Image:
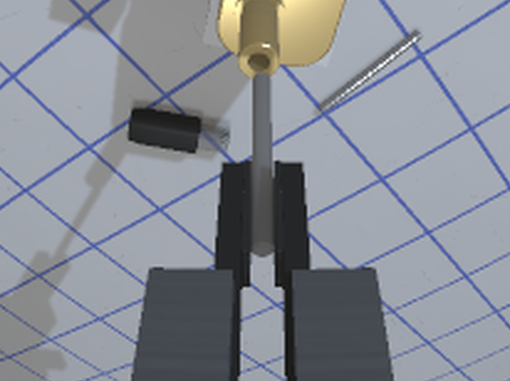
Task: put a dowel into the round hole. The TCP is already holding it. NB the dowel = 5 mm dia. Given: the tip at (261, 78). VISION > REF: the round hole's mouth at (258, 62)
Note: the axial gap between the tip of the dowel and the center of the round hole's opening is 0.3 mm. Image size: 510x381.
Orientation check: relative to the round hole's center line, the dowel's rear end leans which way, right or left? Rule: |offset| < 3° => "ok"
ok

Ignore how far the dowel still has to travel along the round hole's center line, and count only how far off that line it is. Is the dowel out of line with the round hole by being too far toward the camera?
No

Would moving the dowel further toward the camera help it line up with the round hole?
Yes

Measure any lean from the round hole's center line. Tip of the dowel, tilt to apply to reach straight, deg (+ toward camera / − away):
-3.8°

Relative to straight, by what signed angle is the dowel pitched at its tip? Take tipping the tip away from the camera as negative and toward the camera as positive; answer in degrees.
+3.8°

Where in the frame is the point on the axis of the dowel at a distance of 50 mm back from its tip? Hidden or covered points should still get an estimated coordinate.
(262, 211)

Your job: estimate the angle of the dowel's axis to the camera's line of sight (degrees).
36.6°

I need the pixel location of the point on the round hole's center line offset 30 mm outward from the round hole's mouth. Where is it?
(258, 127)

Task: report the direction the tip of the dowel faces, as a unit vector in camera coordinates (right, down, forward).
[0.00, -0.57, 0.82]

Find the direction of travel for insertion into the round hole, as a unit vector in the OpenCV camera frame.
[0.00, -0.51, 0.86]

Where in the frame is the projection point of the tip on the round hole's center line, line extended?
(258, 62)

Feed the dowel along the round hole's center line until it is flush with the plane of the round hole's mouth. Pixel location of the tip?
(261, 77)

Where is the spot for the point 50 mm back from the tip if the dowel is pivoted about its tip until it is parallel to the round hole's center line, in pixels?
(261, 200)
